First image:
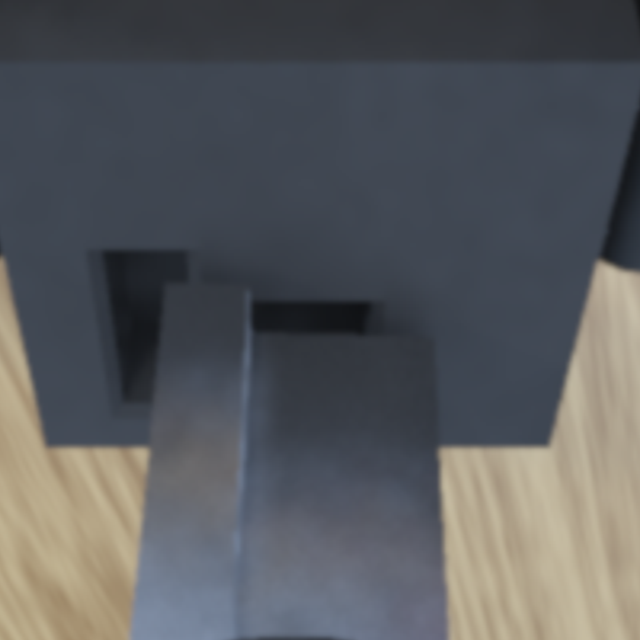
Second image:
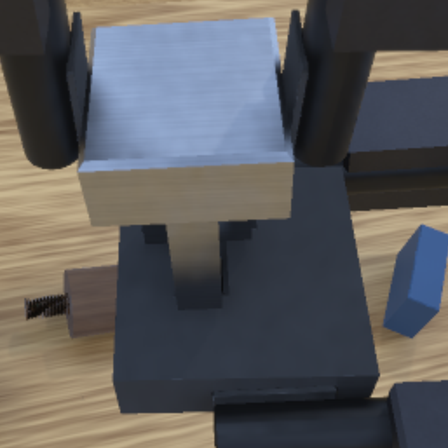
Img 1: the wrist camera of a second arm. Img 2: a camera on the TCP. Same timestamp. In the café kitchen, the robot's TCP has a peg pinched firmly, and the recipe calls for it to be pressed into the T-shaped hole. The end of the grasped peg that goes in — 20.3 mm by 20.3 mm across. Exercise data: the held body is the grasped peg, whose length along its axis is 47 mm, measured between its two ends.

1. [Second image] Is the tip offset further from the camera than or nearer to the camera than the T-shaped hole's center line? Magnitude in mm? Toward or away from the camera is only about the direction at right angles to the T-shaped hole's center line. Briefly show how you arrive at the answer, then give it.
The second image: tip at (198, 260), T-shaped hole at (199, 243)
The first image: tip at (301, 362), T-shaped hole at (241, 341)
Let g be the gap along the axis, d the offset away from the second image's camera, and s the offset to the right in the second image
s ≈ -0.3 mm
In the second image it looks -3.1 mm out along the axis: 0.52 g + 0.86 d = -3.1
In the first image it looks 1.6 mm out along the axis: 0.8 g + 0.02 d - 0.6 s = 1.6
Solving: g = 1.9 mm, d = -4.7 mm
=> Nearer, 4.7 mm
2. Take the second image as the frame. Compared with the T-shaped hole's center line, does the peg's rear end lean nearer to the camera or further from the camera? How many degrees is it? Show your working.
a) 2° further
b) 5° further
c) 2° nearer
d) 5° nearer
If it were straight, the peg would be seen about 30° from end-on
It's seen about 32° from end-on
Its rear end leans 32 - 30 = 2° further from the camera, so its tip points nearer to the camera
=> a
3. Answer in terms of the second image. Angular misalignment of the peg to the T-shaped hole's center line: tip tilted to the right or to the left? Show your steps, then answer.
Tip at (198, 260)
30 mm back along its center line: (189, 159)
If it were straight, that would be at (196, 163)
The difference has a component of 6.6 px to the left
At about 6.31 px/mm, that's 6.6 / 6.31 = 1.0 mm
Its rear end leans asin(1.0 / 30) = 2° that way, so its tip points to the right
=> Right
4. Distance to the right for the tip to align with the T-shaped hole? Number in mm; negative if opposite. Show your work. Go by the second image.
Tip at (198, 260), T-shaped hole at (199, 243)
Gap along the axis ≈ 1.9 mm
Pushed straight in, it lands at (198, 265)
Its miss has a component of 1.4 px to the left
Scale that way ≈ 5.21 px/mm
Offset = 1.4 / 5.21 = 0.3 mm
=> 0.3
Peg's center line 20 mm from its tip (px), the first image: (296, 602)
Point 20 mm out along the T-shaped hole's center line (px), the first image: (235, 570)
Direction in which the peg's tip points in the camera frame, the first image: [0.03, -0.76, 0.65]
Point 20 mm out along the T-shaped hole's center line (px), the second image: (198, 182)
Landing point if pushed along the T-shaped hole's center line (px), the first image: (301, 343)
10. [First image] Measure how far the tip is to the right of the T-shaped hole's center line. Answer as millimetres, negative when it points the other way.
4.8
